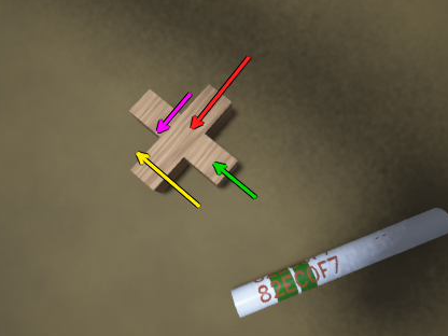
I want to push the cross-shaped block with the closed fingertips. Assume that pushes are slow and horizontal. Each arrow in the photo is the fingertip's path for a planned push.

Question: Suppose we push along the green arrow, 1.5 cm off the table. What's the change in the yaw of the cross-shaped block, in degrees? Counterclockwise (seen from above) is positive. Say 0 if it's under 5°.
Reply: 0
